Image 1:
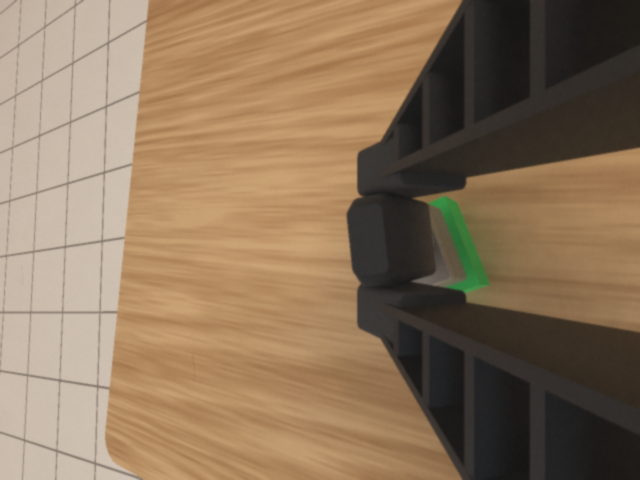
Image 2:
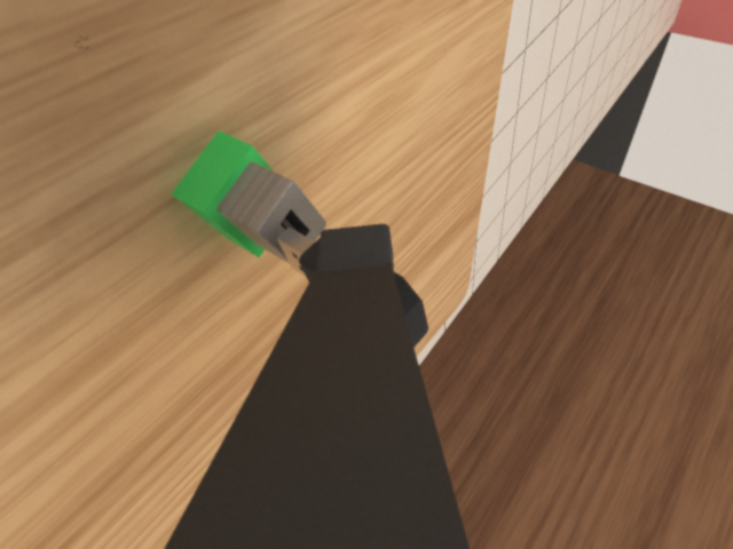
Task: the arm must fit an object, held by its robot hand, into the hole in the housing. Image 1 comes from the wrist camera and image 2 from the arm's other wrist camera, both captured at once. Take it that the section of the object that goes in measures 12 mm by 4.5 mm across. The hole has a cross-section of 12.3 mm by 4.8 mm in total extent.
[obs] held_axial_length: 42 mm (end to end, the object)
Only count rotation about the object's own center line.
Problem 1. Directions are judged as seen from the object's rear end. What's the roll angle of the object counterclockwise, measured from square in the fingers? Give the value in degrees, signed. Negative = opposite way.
7
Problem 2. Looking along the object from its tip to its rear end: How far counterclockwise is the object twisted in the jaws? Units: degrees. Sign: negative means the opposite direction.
-7
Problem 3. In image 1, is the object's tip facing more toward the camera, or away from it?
Away
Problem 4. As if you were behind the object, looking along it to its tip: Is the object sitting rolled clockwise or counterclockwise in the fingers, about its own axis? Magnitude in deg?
Counterclockwise, 7 degrees
